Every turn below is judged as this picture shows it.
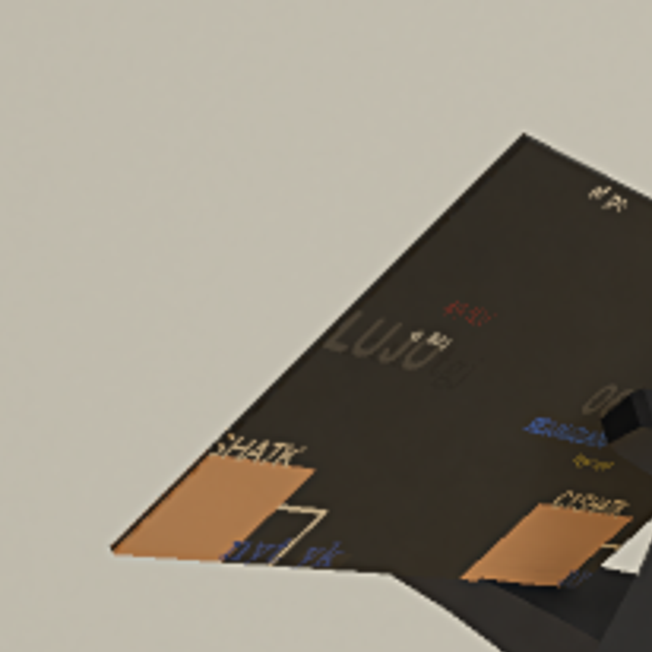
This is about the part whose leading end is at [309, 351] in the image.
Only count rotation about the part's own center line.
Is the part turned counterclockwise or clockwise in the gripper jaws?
counterclockwise
